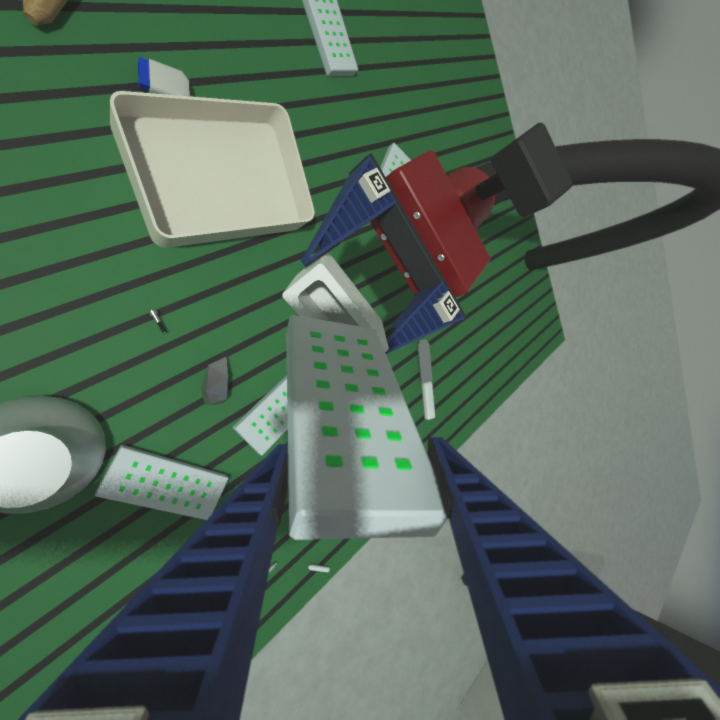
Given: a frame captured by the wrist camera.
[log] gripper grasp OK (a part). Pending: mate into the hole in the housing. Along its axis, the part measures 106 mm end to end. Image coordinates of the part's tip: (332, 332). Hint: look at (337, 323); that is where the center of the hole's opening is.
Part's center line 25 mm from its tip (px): (338, 360)
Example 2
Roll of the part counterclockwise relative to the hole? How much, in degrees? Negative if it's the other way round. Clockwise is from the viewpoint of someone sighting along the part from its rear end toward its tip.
+37
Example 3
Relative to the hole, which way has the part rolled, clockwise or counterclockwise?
Counterclockwise
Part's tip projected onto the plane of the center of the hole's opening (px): (332, 326)
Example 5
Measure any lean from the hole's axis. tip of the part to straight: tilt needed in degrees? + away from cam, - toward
+10°
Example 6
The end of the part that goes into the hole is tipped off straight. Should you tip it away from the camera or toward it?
away
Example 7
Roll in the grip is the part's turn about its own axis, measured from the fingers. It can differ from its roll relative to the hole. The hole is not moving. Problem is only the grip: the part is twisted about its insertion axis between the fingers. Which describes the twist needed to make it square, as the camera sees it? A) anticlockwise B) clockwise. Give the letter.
A
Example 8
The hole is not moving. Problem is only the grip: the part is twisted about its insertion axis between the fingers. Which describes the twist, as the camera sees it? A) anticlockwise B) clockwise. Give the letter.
B
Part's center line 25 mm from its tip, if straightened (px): (329, 350)
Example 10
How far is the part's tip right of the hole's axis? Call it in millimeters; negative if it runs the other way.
-2
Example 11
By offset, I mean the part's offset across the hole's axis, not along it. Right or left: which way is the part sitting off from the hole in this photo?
left
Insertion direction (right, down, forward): [-0.02, -0.41, 0.91]
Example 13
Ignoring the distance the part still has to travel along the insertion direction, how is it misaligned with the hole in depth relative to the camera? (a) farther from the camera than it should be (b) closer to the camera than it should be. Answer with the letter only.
a
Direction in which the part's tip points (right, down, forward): [-0.17, -0.58, 0.80]
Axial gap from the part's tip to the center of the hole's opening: 9 mm
